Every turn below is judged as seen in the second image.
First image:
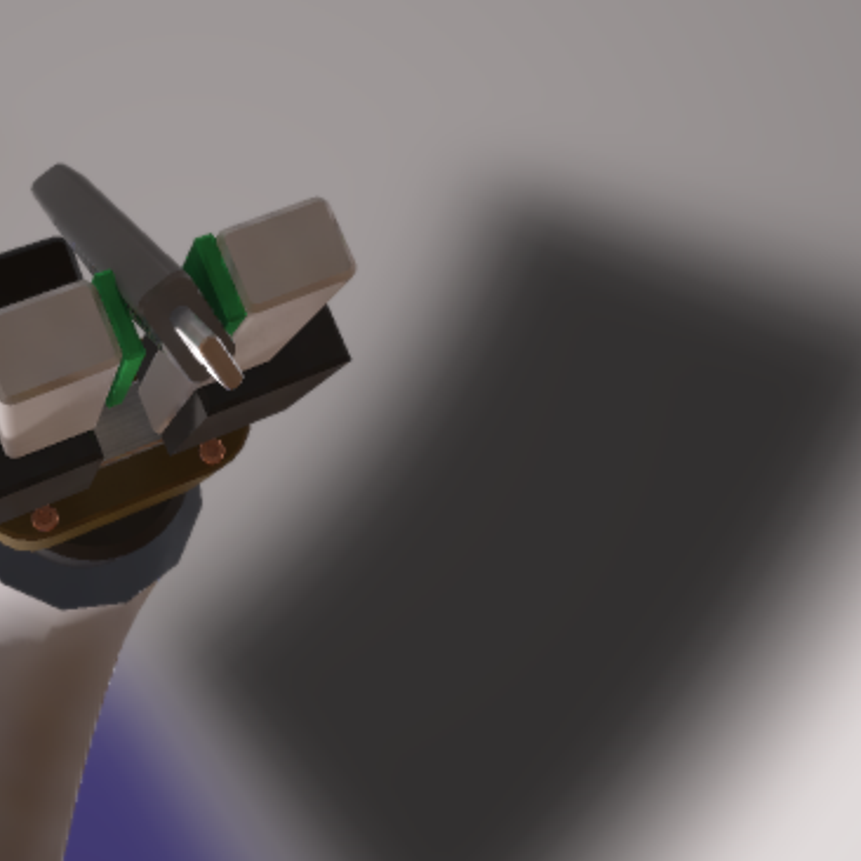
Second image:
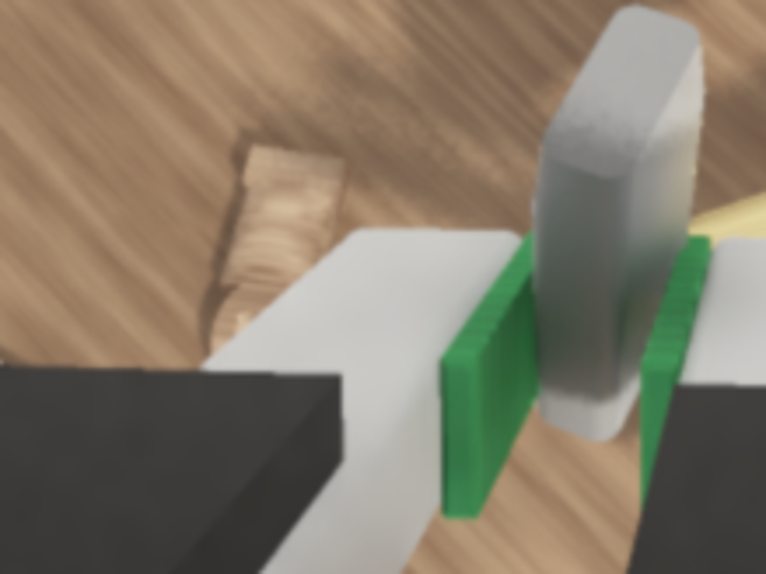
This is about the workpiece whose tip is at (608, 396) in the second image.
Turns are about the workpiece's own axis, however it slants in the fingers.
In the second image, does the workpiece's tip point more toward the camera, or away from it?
Away

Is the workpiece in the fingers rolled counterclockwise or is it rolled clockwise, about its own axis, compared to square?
Clockwise

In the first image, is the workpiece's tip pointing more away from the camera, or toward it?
Toward
